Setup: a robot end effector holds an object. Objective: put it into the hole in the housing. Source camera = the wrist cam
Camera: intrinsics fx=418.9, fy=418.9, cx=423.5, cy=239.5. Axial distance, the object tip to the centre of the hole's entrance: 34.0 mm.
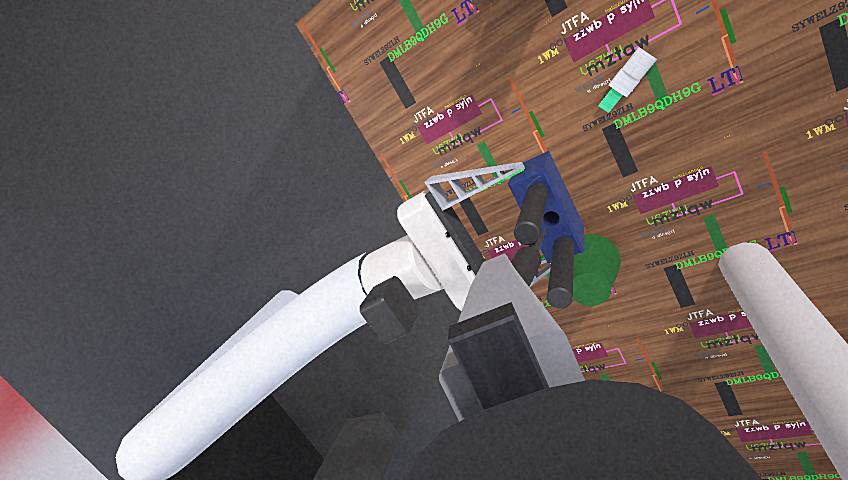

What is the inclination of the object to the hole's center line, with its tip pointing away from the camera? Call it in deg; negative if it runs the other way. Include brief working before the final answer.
If it were straight, the object would be seen about 24° from end-on
It's seen about 22° from end-on
Its back end leans 24 - 22 = 2° nearer to the camera, so its tip points further from the camera
=> +2
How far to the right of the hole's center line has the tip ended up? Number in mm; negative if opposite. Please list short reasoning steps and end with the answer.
Tip at (545, 229), hole at (551, 218)
Gap along the axis ≈ 34.0 mm
Pushed straight in, it lands at (548, 210)
Its miss has a component of 3.7 px to the left
Scale that way ≈ 1.5 px/mm
Offset = 3.7 / 1.5 = 2.5 mm
=> -2.5
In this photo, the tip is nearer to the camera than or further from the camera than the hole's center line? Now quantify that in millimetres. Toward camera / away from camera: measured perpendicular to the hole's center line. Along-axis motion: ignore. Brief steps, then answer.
Tip at (545, 229), hole at (551, 218)
Gap along the axis ≈ 34.0 mm
Pushed straight in, it lands at (548, 210)
Its miss has a component of 8.3 px nearer to the camera
Scale that way ≈ 1.35 px/mm
Offset = 8.3 / 1.35 = 6.1 mm
=> Nearer, 6.1 mm
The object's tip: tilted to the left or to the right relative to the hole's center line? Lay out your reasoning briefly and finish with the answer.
Tip at (545, 229)
50 mm back along its center line: (526, 261)
If it were straight, that would be at (538, 267)
The difference has a component of 12.6 px to the left
At about 1.98 px/mm, that's 12.6 / 1.98 = 6.4 mm
Its back end leans asin(6.4 / 50) = 7° that way, so its tip points to the right
=> Right
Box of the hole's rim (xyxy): [542, 211, 559, 226]
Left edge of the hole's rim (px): (542, 217)
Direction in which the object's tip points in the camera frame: [0.44, -0.35, 0.83]
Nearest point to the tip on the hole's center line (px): (547, 238)
